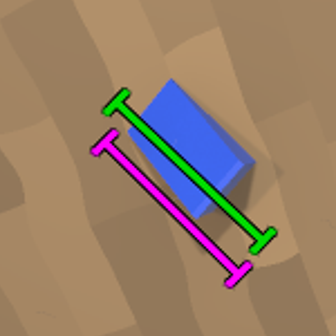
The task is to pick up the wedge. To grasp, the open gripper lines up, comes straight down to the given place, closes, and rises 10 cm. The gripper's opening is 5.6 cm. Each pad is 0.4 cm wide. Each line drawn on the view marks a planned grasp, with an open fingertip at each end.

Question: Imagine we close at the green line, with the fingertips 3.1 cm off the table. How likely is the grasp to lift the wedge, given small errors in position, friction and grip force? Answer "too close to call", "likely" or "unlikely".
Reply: unlikely
